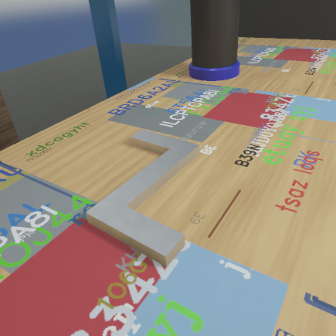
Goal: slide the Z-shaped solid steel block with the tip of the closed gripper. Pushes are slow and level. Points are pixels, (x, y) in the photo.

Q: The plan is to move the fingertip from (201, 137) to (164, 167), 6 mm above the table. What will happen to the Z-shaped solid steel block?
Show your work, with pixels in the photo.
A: In the photo, it goes mostly left.
The center of mass is at (151, 178).
The push's line passes through the center of mass.
Pushing left, through the center of mass, slides it with almost no turn.
Answer: It slides along with almost no turn.
